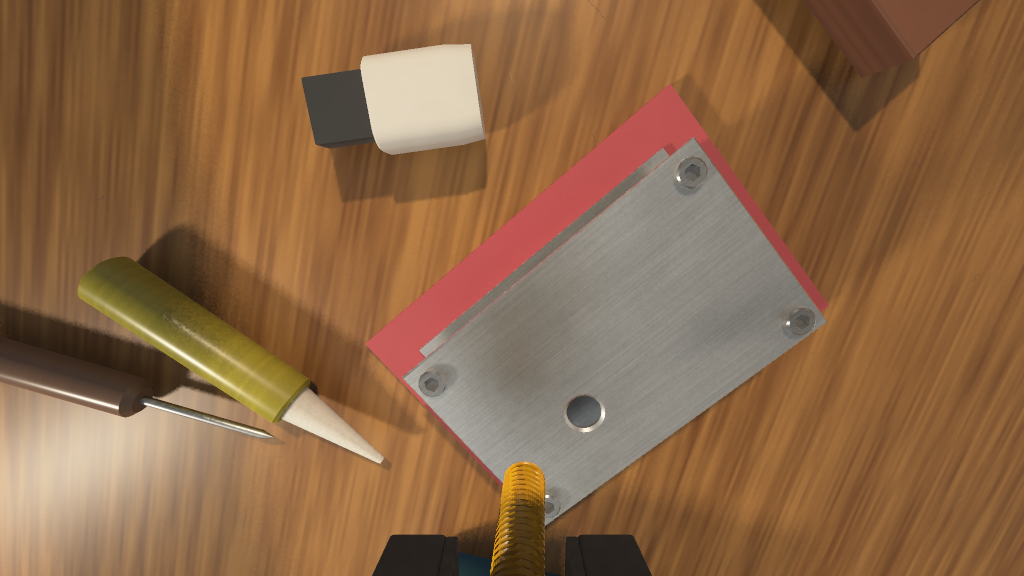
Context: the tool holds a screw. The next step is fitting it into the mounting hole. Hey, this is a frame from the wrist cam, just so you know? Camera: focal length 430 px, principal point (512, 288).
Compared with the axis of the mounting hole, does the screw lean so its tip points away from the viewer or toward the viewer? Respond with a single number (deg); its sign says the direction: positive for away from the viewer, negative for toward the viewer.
-1
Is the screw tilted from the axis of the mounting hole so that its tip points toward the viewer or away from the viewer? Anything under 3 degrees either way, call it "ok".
ok
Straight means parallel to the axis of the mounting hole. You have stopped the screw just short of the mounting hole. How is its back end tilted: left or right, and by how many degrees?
Left, 5°
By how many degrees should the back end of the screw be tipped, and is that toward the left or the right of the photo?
5°, toward the right.
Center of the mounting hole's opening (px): (584, 413)
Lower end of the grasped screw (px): (524, 478)
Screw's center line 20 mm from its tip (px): (517, 569)
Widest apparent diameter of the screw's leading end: 40 px
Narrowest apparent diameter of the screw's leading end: 35 px
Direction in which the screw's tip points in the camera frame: [0.08, -0.23, 0.97]
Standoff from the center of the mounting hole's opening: 25.2 mm
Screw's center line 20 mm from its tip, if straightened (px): (528, 565)
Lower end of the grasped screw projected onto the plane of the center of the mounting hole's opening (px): (521, 414)
